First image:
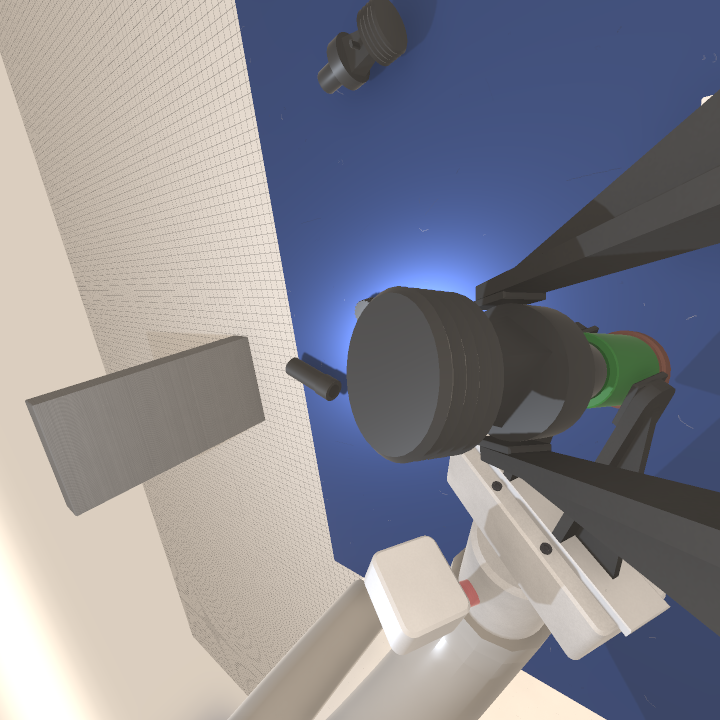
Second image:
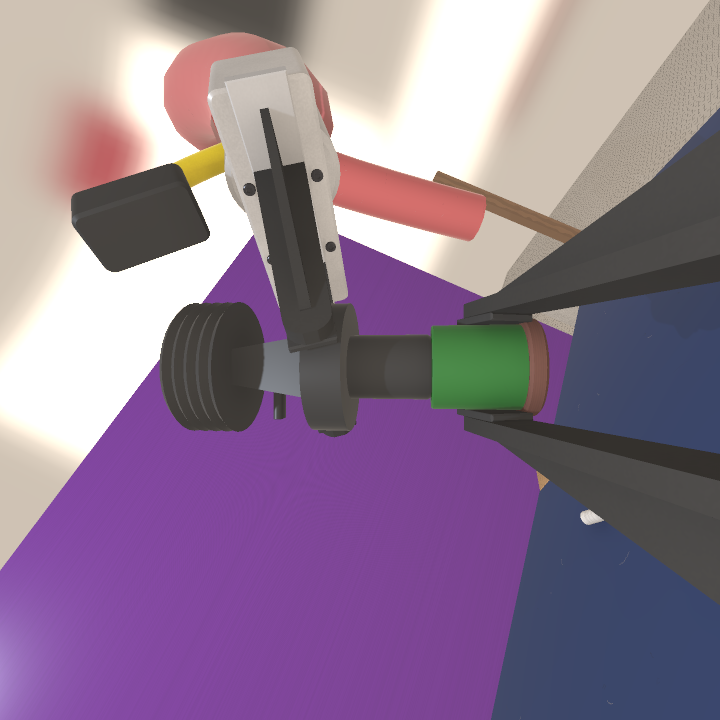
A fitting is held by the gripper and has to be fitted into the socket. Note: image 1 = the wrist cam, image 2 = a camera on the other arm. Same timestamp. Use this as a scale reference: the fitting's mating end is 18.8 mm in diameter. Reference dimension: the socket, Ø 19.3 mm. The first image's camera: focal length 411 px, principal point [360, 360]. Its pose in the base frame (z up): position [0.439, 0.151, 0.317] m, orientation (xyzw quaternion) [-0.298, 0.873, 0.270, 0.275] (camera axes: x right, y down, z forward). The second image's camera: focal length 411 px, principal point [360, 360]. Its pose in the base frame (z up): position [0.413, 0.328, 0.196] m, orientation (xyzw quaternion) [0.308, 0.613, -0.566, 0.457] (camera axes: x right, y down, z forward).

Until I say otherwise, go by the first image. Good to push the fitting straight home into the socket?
Yes. It's lined up and straight, so guide it straight in.
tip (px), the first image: [578, 370]
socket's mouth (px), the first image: [578, 370]
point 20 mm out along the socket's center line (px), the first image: [537, 371]
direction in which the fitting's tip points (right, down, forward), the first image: [0.86, 0.00, 0.50]
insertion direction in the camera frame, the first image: [0.86, 0.00, 0.50]
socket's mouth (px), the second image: [431, 367]
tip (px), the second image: [430, 366]
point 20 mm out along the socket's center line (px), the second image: [362, 366]
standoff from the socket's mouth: 0.2 mm
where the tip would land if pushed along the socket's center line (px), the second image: [431, 366]
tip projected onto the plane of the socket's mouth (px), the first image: [578, 370]
